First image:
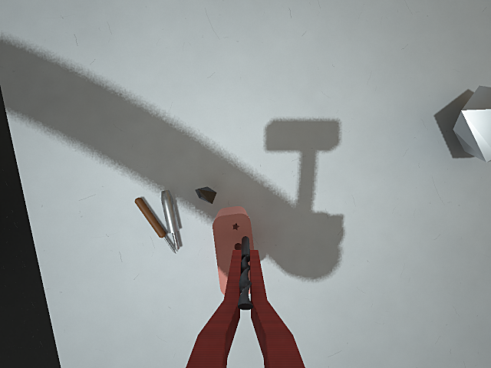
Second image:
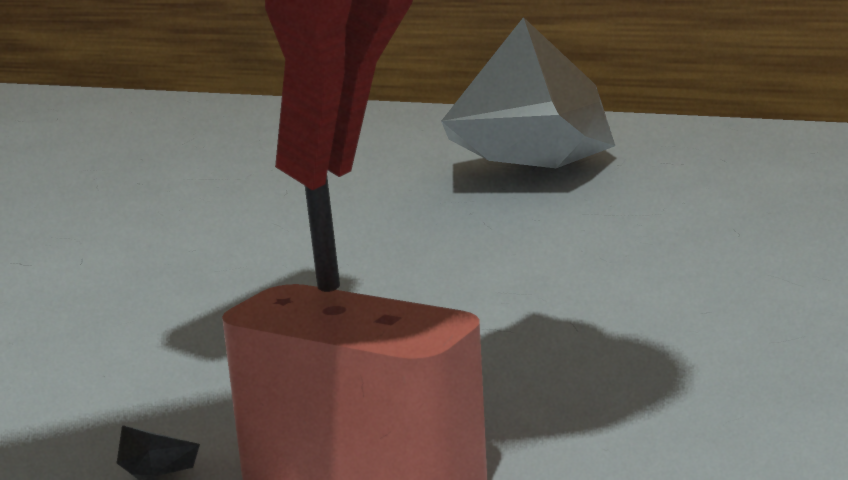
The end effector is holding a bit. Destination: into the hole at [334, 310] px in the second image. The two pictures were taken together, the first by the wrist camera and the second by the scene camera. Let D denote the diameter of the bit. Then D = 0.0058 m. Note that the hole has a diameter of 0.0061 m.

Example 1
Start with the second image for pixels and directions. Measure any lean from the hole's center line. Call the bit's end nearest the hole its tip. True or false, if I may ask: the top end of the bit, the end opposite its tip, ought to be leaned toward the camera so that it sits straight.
False
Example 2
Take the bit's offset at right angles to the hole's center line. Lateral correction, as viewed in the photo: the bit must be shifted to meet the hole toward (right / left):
Right
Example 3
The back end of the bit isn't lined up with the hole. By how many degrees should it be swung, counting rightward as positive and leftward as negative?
+2°
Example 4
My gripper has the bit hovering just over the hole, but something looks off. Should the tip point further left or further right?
Further left.
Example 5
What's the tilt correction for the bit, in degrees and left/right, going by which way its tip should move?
2° left
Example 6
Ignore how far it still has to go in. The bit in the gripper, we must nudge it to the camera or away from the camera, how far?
To the camera, 8.4 mm.
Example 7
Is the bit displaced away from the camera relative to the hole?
Yes
